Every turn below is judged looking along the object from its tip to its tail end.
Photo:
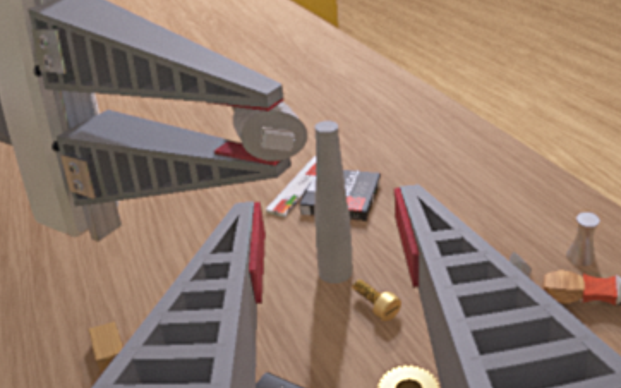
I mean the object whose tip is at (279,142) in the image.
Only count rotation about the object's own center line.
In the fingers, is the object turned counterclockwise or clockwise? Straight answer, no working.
Clockwise
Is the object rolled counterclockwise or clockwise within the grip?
Clockwise
